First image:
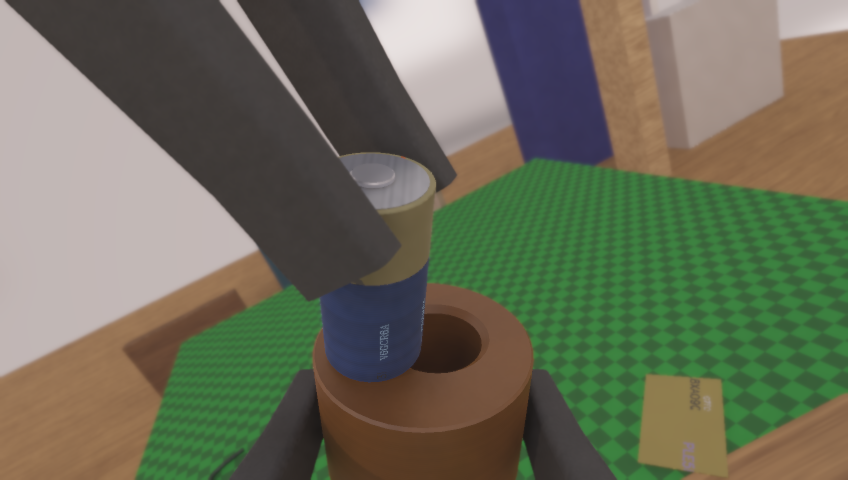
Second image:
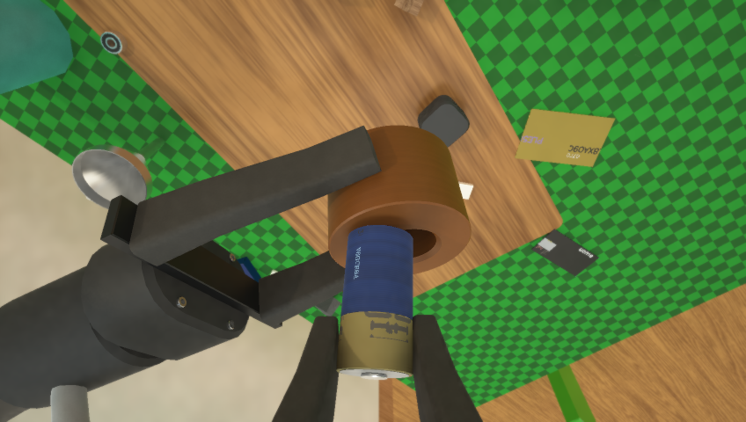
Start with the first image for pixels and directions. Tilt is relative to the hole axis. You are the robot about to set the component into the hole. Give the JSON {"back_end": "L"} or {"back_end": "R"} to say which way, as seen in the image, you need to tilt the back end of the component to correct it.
{"back_end": "L"}
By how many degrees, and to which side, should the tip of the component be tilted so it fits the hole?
3° to the right
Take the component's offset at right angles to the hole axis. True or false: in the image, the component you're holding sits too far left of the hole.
True
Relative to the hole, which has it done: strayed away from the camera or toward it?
toward
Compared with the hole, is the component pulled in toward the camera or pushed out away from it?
Pulled in
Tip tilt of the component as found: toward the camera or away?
As found, the tip is tilted 10° away from the camera.
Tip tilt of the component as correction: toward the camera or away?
As correction, the tip should be tilted 10° toward the camera.
